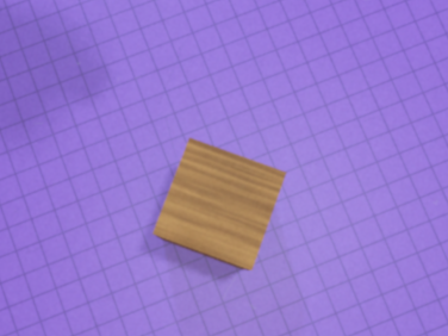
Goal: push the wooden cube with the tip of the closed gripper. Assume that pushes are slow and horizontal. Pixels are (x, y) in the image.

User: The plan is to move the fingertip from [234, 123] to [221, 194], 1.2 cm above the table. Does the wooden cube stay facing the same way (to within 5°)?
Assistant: Yes
